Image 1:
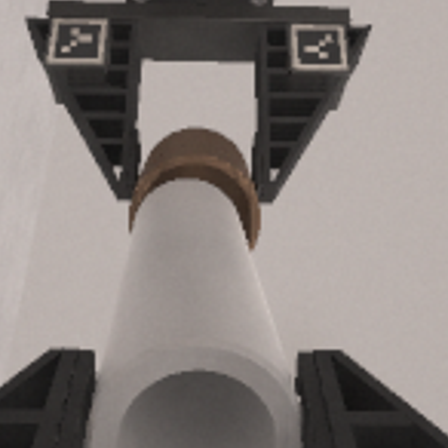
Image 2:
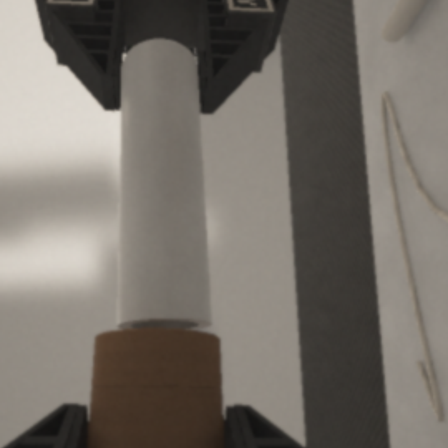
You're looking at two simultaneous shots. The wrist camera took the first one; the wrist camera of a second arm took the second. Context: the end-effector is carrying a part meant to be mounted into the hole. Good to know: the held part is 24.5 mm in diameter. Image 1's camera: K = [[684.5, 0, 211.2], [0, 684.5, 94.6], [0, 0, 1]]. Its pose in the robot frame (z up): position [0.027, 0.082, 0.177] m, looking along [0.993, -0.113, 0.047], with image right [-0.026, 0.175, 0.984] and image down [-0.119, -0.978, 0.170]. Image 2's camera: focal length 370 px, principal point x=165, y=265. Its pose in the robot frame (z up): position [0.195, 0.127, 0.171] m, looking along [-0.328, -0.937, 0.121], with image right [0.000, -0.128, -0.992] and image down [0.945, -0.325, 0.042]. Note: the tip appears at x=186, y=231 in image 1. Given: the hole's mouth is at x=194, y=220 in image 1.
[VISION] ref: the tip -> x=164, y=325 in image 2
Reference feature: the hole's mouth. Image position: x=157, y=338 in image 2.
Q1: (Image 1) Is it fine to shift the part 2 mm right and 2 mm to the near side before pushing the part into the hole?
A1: Yes. It's already straight, so go ahead.
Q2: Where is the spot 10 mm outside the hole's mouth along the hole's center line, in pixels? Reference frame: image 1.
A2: x=194, y=234
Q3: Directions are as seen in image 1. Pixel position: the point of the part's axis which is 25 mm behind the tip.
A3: x=188, y=268
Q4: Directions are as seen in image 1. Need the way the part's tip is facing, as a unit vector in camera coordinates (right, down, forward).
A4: [-0.05, -0.09, 0.99]
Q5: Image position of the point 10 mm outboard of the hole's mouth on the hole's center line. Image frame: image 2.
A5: x=158, y=299
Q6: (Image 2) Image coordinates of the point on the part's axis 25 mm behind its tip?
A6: x=162, y=235
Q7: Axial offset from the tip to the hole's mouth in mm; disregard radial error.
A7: 3 mm
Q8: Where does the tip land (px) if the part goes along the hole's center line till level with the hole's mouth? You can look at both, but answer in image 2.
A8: x=164, y=339
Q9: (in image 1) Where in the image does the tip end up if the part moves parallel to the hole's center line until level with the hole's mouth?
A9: x=187, y=227
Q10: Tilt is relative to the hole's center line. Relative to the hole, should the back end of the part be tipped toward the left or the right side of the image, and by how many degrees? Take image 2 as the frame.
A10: Toward the right side, 2 degrees
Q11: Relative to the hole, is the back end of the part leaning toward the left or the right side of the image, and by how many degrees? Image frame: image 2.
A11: Toward the left side, 2 degrees
